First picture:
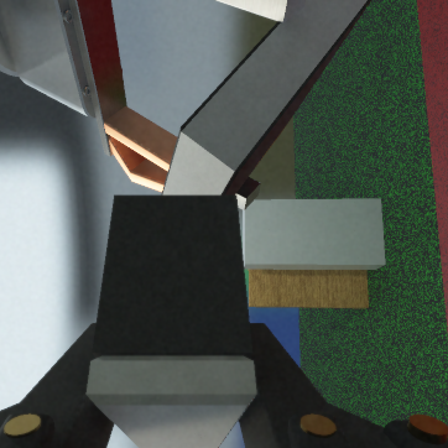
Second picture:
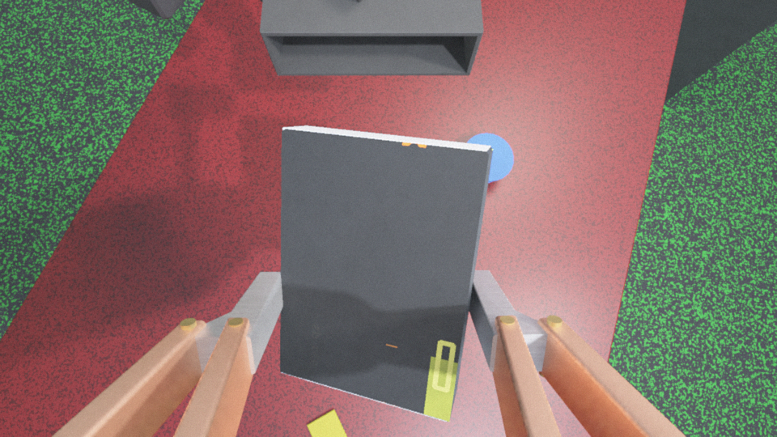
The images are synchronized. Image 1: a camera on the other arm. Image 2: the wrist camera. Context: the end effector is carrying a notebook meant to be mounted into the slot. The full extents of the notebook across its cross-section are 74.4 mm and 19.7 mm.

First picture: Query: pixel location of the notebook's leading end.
(179, 217)
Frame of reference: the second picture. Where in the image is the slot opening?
(373, 55)
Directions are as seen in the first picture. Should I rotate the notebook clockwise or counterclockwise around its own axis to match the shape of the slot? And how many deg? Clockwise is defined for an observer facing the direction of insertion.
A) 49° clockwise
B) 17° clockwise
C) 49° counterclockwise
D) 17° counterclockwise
B
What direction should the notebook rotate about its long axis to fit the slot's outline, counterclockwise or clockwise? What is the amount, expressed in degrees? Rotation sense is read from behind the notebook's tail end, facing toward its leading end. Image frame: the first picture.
17° clockwise
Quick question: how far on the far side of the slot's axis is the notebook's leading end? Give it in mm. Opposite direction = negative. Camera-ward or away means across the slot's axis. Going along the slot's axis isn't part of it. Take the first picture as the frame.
+5
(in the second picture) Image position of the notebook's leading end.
(386, 136)
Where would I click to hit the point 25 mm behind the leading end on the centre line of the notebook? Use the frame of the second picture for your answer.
(381, 203)
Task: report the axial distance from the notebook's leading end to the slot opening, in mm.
35
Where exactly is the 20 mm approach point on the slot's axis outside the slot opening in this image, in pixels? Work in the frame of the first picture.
(179, 240)
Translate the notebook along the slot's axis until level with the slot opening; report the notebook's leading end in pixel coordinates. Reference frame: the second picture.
(386, 55)
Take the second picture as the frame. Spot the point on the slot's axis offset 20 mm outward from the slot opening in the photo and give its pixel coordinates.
(372, 101)
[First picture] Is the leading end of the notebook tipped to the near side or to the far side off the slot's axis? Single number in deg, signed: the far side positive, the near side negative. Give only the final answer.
+6
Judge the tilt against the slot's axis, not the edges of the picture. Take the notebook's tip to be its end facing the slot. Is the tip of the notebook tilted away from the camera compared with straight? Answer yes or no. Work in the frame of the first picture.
yes
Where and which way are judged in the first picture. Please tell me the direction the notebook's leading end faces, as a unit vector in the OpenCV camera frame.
[-0.55, 0.77, -0.34]
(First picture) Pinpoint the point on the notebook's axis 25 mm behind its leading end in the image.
(214, 174)
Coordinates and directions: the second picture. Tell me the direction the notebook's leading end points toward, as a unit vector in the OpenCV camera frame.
[0.08, -0.96, -0.28]
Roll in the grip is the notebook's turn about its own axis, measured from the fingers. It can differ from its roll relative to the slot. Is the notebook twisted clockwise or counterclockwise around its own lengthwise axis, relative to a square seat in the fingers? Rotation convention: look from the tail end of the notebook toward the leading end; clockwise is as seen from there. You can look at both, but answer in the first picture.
counterclockwise
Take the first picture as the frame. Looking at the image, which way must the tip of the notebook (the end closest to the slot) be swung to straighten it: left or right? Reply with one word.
right
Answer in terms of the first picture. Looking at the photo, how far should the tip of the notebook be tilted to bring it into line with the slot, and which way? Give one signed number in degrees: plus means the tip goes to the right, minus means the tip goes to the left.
33°
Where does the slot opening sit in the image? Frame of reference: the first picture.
(178, 292)
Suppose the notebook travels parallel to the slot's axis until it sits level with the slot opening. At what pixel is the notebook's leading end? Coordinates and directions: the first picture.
(178, 300)
